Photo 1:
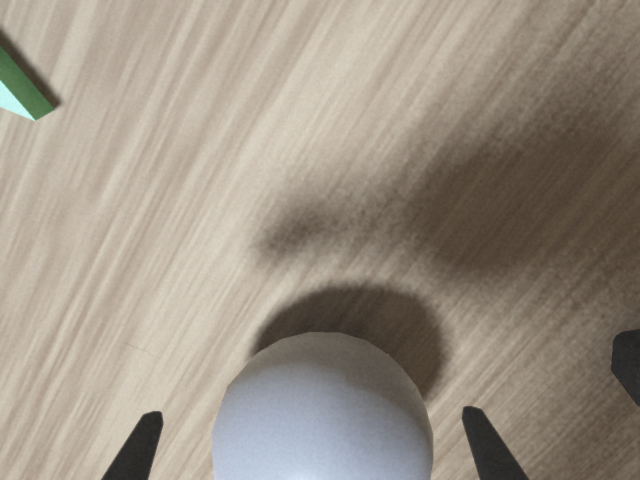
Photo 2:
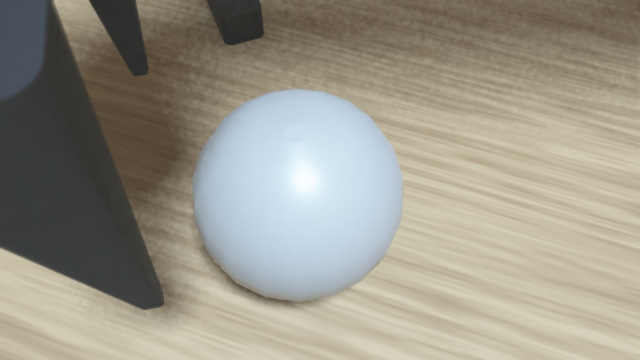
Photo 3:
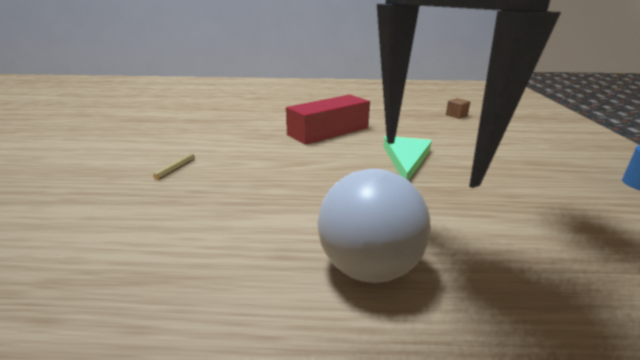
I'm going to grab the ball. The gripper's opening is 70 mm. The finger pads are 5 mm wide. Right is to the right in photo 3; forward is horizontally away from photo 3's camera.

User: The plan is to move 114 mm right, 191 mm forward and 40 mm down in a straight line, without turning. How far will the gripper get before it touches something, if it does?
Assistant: All the way
